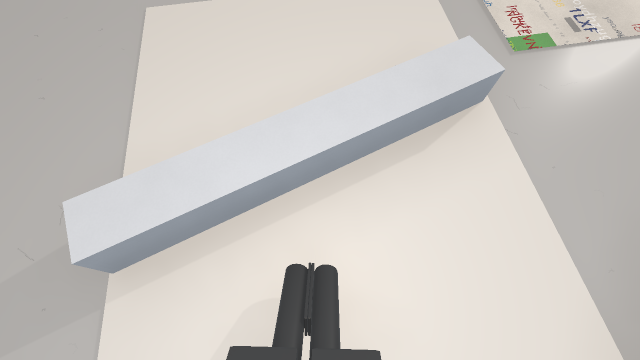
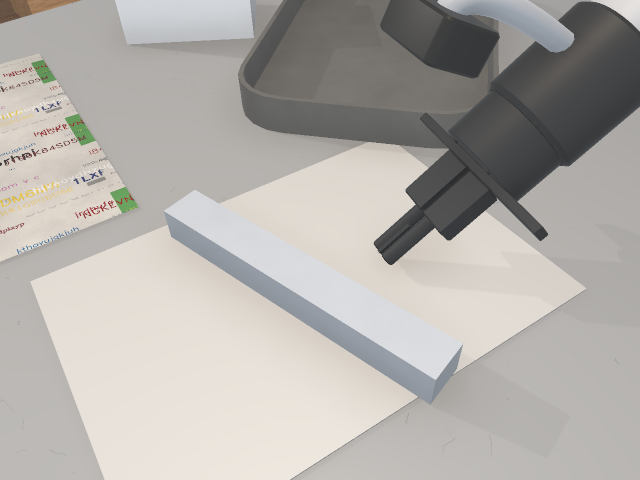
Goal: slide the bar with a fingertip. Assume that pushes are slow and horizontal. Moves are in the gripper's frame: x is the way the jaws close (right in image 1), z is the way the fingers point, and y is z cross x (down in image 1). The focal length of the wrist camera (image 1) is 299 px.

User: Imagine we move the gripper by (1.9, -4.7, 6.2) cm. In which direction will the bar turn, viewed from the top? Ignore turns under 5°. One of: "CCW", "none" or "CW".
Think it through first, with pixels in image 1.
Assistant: The push goes from (311, 270) to (353, 118).
In image 1, it goes mostly up.
The center of mass is at (308, 143).
The push's line passes right of the center of mass.
Pushing up, right of the center of mass, turns it counterclockwise.
Answer: CCW

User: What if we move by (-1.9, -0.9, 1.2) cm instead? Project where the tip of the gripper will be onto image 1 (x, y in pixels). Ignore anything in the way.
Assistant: (268, 234)
